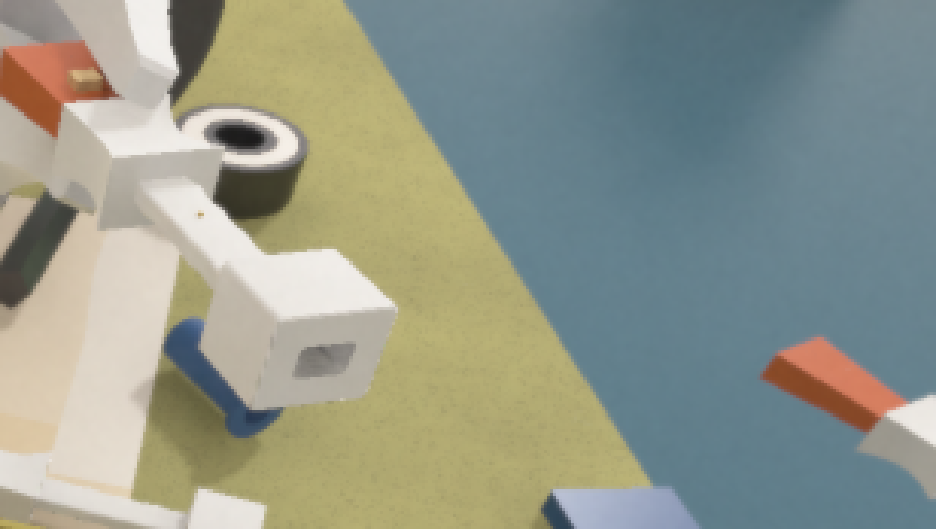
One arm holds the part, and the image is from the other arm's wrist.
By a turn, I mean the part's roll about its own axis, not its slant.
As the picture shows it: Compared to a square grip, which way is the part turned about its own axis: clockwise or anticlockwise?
Anticlockwise
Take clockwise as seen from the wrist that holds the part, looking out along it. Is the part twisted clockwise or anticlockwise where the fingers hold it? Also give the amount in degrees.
23.1° clockwise
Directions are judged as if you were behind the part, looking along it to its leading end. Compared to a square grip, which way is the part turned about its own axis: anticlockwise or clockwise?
Clockwise
